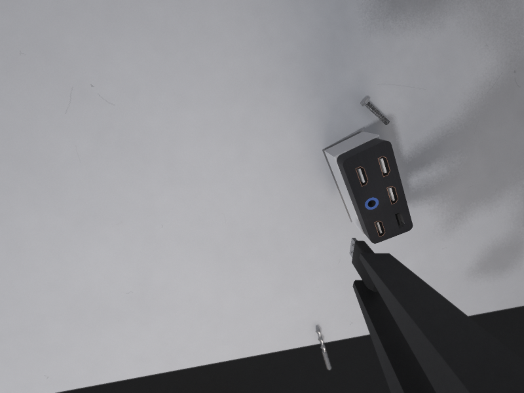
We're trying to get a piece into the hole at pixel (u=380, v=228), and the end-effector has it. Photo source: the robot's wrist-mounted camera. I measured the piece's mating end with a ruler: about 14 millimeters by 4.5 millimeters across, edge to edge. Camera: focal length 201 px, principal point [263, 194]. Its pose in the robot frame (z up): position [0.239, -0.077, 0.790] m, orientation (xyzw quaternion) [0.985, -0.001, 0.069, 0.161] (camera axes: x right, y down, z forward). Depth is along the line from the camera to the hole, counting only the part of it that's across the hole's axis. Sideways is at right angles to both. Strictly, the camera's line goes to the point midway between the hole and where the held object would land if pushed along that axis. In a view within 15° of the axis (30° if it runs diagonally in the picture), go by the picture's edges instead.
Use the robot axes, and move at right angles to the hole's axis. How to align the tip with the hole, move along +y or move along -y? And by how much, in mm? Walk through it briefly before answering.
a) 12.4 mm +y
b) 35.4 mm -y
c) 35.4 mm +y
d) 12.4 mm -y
Move right ≈ 24.0 mm, along [0.72, 0.68, 0.15]
Move farther from the camera ≈ 5.4 mm, along [0.68, -0.73, 0.04]
y: 24.0 × 0.68 + 5.4 × -0.73 = 12.4 mm
=> a
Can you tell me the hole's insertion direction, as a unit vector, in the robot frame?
[0.13, 0.07, -0.99]
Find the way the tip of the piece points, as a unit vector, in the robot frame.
[0.18, -0.02, -0.98]
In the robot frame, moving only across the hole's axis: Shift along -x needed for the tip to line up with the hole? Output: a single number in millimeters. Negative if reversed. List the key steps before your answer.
Move right ≈ 24.0 mm, along [0.72, 0.68, 0.15]
Move farther from the camera ≈ 5.4 mm, along [0.68, -0.73, 0.04]
x: 24.0 × 0.72 + 5.4 × 0.68 = 21.0 mm
=> -21.0
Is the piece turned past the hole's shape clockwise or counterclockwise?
clockwise
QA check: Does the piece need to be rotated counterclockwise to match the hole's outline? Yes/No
Yes
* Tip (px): [353, 245]
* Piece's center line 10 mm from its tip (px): [358, 252]
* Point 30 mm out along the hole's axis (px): [404, 253]
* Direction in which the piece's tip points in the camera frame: [0.04, -0.29, 0.95]
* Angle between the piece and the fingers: 6°
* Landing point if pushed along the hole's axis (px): [350, 241]
